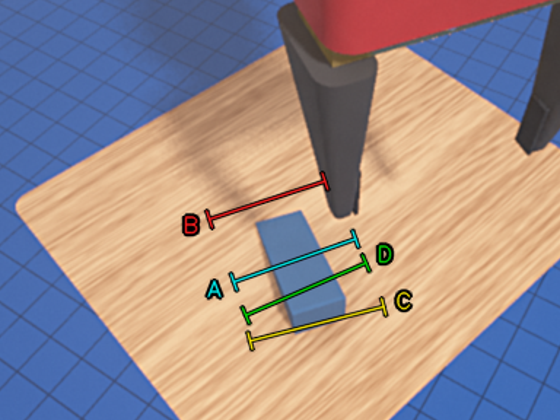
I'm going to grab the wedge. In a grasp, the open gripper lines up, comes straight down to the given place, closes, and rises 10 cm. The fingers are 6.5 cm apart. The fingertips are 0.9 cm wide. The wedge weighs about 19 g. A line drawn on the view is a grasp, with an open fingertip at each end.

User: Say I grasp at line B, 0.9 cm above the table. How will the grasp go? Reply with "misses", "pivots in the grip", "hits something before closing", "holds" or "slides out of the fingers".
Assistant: misses
